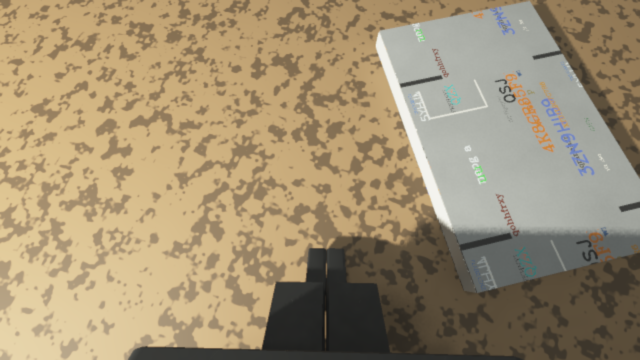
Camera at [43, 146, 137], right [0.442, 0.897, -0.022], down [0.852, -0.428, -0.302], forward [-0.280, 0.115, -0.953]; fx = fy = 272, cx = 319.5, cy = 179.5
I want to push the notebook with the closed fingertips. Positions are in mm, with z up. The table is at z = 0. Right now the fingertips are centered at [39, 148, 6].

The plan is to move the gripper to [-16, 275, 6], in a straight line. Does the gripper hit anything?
Yes.

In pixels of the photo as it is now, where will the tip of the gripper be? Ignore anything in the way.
[480, 65]

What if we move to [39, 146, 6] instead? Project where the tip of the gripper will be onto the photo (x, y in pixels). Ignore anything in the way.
[322, 258]
